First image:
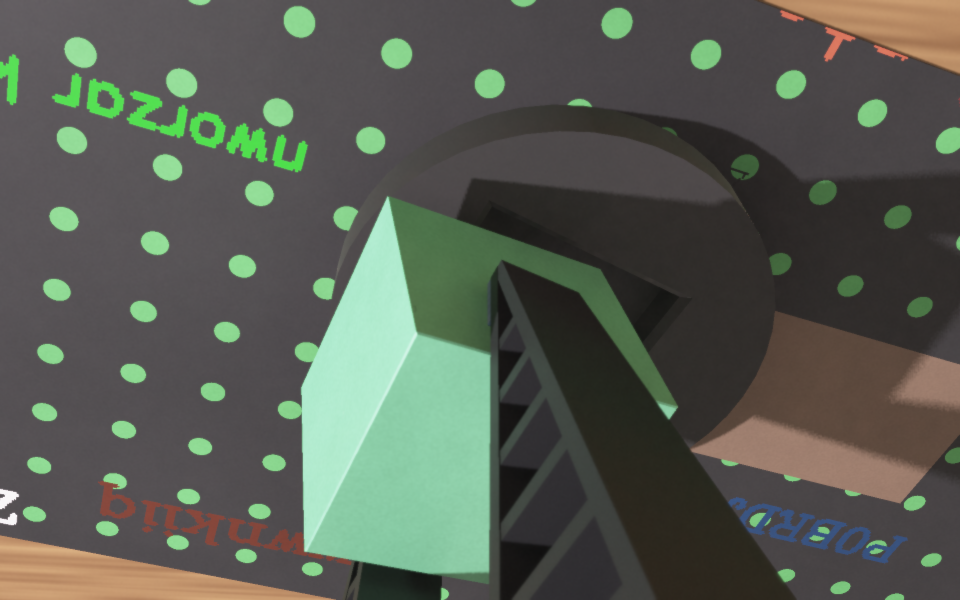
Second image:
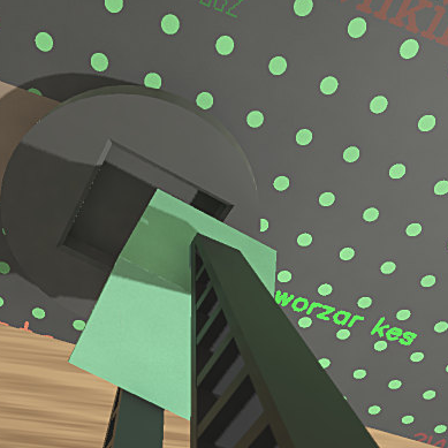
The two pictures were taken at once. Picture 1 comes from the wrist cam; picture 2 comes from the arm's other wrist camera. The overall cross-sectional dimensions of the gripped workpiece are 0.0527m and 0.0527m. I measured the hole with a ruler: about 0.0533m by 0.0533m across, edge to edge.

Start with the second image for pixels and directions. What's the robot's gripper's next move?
Tilt the gripped workpiece's rear end 8° right and 2° towards the camera, pivoting on its leading end. Turn it 3° clockwise, as seen from its rear end. Shift the gripped workpiece 22.2 mm left and 9.1 mm towards the camera. Then push it straight in.
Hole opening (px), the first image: x=532, y=337
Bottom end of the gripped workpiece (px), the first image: x=449, y=327
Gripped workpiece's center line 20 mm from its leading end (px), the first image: x=463, y=380
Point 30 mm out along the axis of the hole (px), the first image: x=543, y=417
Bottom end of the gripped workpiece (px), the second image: x=188, y=267
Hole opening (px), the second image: x=141, y=227
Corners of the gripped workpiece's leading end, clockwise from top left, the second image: x=157, y=188, x=276, y=250, x=215, y=335, x=110, y=282
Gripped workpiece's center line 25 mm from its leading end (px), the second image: x=177, y=303
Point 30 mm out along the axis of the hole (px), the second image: x=132, y=264
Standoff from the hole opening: 12.1 mm
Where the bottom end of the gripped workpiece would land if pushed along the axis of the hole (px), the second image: x=189, y=253
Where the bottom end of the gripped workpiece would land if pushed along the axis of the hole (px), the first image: x=449, y=298
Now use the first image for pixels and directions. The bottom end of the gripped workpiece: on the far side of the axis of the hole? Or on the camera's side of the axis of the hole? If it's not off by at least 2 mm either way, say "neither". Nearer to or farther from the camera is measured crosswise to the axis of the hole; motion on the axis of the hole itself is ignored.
Camera's side
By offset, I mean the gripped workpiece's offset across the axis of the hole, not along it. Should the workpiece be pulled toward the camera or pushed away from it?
pushed
